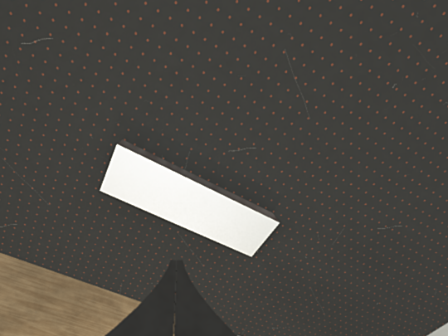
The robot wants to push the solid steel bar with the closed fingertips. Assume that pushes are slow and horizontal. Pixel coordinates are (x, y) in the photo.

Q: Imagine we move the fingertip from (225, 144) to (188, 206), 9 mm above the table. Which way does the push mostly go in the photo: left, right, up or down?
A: down

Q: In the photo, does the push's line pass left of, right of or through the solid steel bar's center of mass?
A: Through it

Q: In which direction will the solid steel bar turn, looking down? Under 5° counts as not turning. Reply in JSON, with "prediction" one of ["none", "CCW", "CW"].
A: {"prediction": "none"}
